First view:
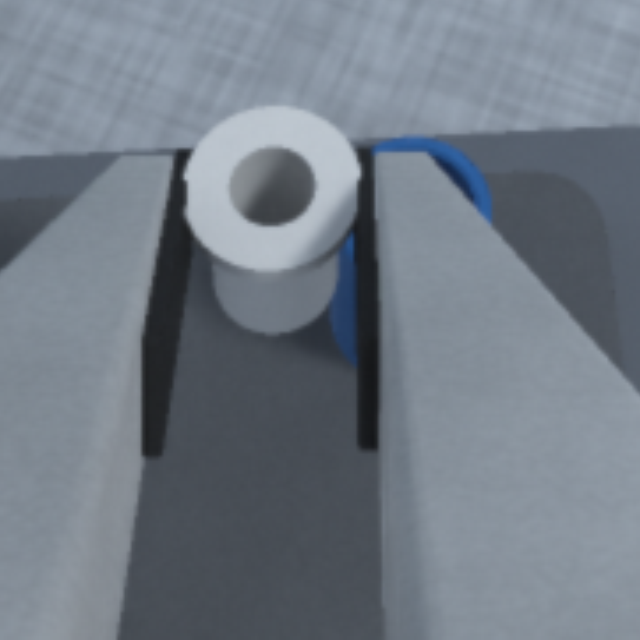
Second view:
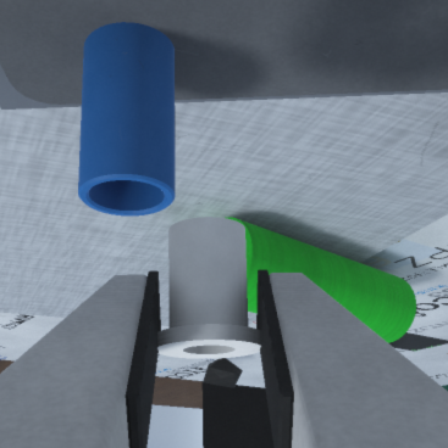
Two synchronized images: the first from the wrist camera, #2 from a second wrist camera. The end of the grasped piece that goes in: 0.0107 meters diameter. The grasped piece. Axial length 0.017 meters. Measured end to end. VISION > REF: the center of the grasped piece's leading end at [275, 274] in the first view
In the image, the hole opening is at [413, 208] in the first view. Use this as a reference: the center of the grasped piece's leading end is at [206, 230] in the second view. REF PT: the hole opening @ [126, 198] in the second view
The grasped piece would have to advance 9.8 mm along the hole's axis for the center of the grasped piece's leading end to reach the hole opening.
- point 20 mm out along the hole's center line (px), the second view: [124, 321]
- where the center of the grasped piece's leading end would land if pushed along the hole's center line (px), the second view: [206, 166]
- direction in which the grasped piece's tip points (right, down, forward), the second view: [-0.02, -0.97, 0.23]
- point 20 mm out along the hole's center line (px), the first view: [422, 113]
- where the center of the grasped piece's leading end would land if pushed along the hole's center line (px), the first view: [277, 315]
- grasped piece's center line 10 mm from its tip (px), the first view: [273, 223]
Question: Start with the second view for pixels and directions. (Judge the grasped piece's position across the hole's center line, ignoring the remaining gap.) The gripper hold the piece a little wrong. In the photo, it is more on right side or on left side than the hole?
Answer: Right side
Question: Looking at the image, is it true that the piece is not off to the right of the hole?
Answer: No
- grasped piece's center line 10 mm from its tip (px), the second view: [208, 300]
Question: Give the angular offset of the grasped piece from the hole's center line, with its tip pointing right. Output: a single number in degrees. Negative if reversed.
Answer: 0
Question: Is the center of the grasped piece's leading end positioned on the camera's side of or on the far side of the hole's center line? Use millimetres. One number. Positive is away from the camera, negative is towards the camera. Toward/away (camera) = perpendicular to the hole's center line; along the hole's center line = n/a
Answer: -11.0
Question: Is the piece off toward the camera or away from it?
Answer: toward
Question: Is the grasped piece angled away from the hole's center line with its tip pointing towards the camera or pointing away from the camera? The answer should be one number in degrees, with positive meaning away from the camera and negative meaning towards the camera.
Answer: -2
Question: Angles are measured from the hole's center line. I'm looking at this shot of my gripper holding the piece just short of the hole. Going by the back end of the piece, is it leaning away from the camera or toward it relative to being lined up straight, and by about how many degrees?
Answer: Away from the camera, 2°
